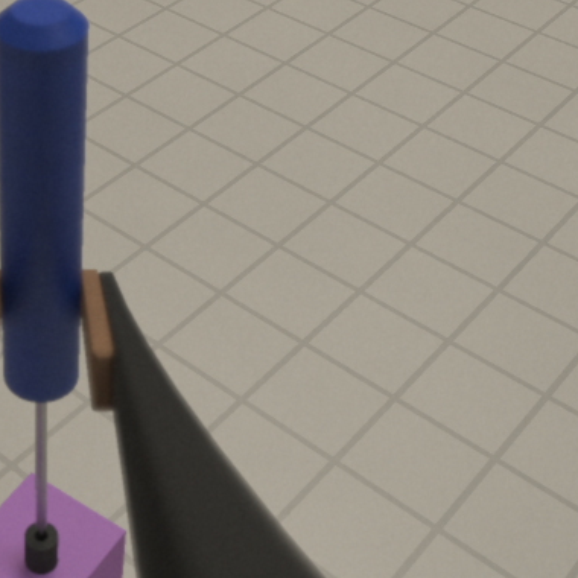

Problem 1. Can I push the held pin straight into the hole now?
Yes. It's lined up and straight, so slide it straight in.
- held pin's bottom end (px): x=41, y=534
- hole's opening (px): x=41, y=535
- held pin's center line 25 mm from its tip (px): x=41, y=433
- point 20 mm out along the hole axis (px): x=41, y=456
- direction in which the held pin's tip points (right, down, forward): [0.00, 0.78, 0.62]
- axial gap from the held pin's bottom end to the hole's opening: 0.2 mm
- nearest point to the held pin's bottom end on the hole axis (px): x=41, y=535
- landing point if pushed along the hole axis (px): x=41, y=534
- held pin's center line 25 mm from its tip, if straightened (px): x=41, y=433
